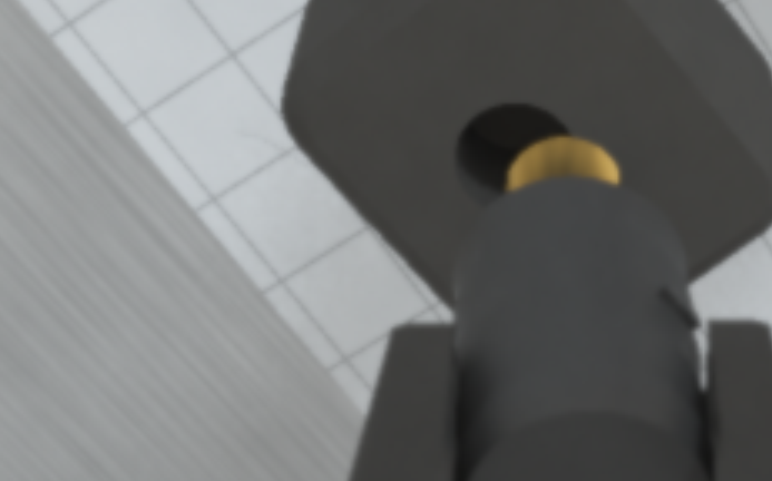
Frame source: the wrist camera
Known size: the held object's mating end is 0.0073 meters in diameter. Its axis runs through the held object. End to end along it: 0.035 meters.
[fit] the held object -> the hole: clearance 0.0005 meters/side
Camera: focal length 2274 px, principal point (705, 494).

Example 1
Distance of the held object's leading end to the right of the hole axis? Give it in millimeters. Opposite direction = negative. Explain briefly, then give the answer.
Tip at (564, 185), hole at (516, 160)
Gap along the axis ≈ 6.9 mm
Pushed straight in, it lands at (564, 142)
Its miss has a component of 47.4 px right
Scale that way ≈ 15.1 px/mm
Offset = 47.4 / 15.1 = 3.1 mm
Answer: 3.1

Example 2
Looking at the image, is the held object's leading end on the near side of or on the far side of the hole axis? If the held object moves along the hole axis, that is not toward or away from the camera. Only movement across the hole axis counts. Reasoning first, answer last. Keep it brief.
Tip at (564, 185), hole at (516, 160)
Gap along the axis ≈ 6.9 mm
Pushed straight in, it lands at (564, 142)
Its miss has a component of 19.7 px to the near side
Scale that way ≈ 13.96 px/mm
Offset = 19.7 / 13.96 = 1.4 mm
Answer: near side

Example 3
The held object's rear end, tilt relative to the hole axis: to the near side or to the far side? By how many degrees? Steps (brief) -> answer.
If it were straight, the held object would be seen about 24° from end-on
It's seen about 29° from end-on
Its rear end leans 29 - 24 = 5° to the far side, so its tip points to the near side
Answer: far side, 5 deg

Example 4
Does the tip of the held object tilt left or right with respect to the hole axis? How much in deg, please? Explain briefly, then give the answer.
Tip at (564, 185)
30 mm back along its center line: (584, 461)
If it were straight, that would be at (563, 421)
The difference has a component of 22.1 px right
At about 18.92 px/mm, that's 22.1 / 18.92 = 1.2 mm
Its rear end leans asin(1.2 / 30) = 2° that way, so its tip points left
Answer: left, 2 deg

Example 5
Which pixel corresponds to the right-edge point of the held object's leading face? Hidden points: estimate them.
(620, 186)

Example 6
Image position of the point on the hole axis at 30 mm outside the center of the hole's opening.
(506, 380)
